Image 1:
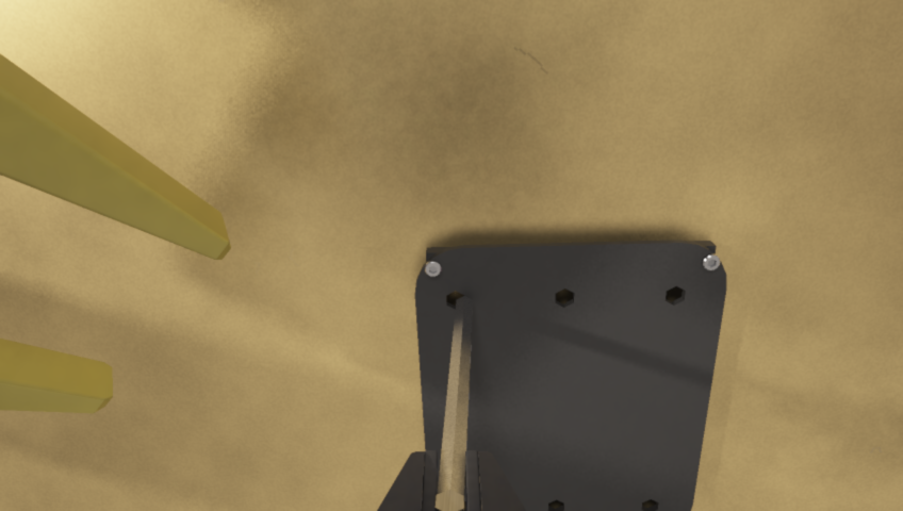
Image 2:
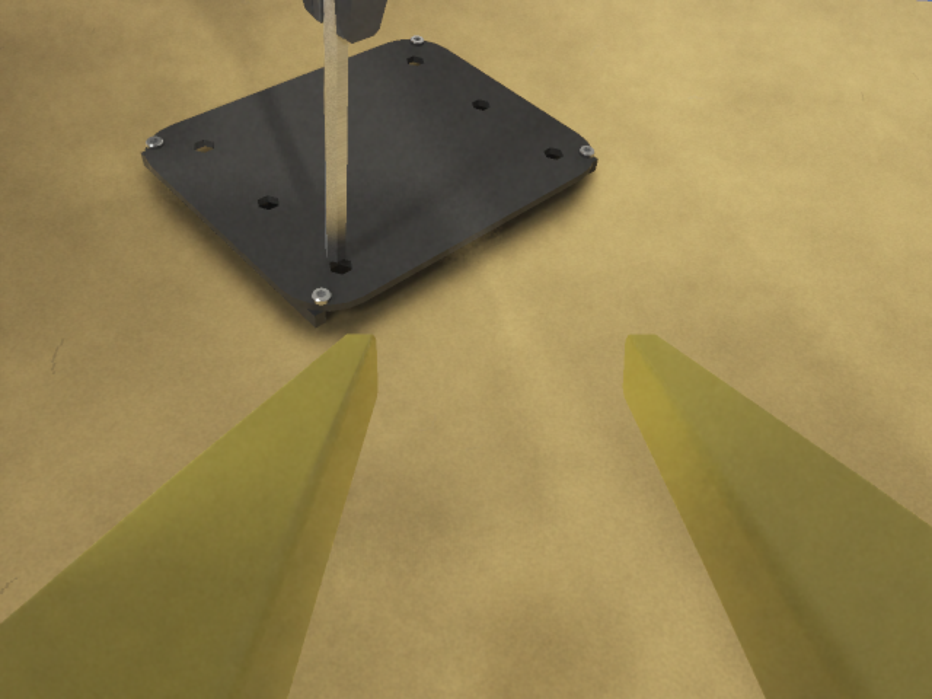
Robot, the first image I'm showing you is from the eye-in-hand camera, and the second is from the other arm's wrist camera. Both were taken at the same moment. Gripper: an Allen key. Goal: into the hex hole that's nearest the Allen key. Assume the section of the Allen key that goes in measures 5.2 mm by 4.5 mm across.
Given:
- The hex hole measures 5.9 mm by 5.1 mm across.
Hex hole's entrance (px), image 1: [455, 300]
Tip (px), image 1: [464, 303]
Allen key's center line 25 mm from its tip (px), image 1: [461, 354]
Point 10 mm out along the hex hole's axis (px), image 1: [454, 317]
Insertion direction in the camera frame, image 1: [0.03, -0.38, 0.92]
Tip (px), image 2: [335, 256]
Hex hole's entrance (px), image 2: [340, 266]
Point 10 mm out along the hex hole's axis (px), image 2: [339, 234]
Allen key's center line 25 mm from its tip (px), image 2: [335, 172]
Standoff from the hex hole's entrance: 1 mm
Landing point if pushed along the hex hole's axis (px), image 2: [335, 259]
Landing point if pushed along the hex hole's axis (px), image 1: [464, 301]
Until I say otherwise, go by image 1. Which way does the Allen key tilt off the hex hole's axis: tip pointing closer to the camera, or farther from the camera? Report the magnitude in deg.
1° closer
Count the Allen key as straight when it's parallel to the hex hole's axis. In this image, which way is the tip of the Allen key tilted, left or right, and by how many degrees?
Right, 2 degrees
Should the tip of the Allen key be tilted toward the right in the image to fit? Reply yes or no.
no
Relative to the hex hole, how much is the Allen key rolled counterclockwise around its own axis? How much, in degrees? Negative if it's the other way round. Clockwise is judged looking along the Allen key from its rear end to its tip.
-2
